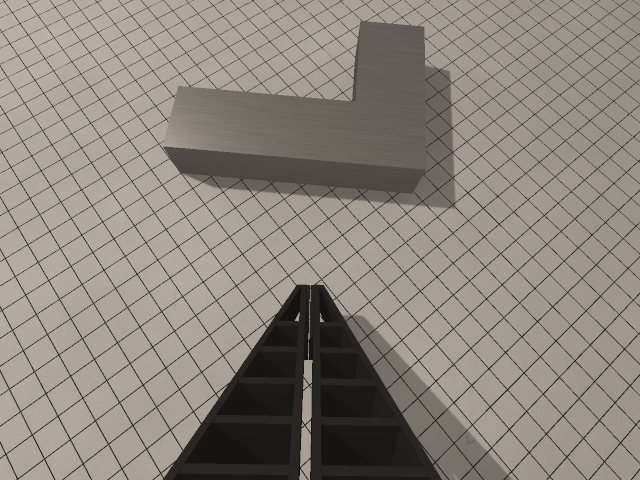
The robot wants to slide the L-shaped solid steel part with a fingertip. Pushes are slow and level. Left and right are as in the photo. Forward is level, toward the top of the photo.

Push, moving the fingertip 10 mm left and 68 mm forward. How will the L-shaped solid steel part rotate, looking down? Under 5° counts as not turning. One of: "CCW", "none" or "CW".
CW
